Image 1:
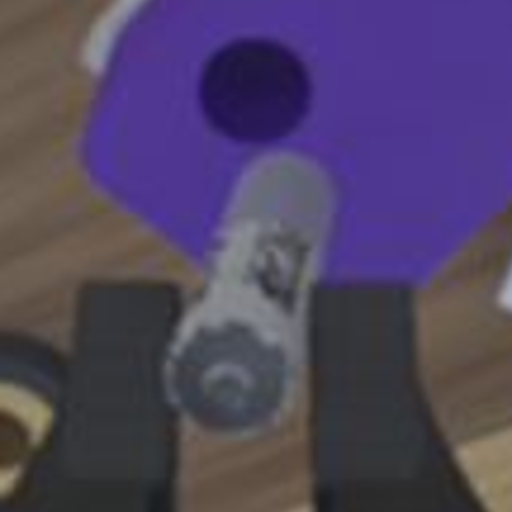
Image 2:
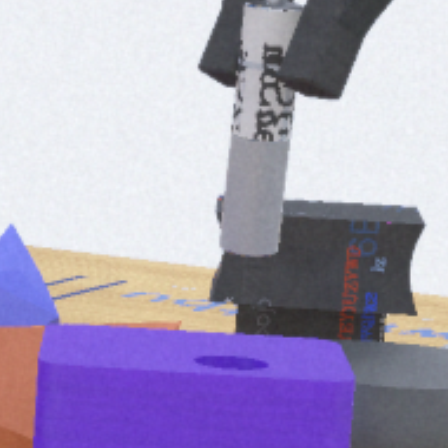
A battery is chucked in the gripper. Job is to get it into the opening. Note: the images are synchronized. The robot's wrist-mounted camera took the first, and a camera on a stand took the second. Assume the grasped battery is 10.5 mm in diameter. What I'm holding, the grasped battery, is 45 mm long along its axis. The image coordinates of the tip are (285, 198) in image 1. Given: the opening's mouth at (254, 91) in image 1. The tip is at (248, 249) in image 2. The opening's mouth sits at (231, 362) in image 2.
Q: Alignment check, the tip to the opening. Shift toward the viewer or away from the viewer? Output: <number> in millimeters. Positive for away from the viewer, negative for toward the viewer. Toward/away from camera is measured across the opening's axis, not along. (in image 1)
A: -5.2
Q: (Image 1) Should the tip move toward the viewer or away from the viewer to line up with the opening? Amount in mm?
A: toward, 5.2 mm
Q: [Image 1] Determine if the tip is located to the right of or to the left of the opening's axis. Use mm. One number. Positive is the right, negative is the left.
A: 3.6
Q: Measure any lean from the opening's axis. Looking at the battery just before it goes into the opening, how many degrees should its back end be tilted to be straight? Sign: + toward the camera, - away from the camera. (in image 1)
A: -3°
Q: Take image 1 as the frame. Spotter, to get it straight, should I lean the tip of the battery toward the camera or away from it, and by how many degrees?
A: Toward the camera, 3°
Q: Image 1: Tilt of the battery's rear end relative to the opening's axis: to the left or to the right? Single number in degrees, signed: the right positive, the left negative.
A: -6
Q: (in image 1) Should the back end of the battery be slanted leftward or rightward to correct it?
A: It should be slanted rightward.
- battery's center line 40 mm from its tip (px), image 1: (235, 360)
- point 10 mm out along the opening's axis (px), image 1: (253, 120)
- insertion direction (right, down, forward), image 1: [0.00, -0.46, 0.89]
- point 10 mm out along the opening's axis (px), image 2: (235, 307)
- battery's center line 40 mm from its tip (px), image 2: (273, 27)
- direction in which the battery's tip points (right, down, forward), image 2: [-0.06, 0.95, 0.31]
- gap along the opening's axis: 19.5 mm
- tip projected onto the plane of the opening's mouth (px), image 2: (240, 357)
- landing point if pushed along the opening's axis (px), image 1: (284, 134)
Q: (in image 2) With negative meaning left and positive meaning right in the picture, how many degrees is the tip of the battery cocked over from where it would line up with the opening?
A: -2°
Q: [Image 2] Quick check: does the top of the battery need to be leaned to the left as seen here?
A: Yes.
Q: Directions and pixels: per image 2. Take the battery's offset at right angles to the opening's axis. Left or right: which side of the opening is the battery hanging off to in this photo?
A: right
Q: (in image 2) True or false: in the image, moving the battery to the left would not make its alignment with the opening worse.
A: True
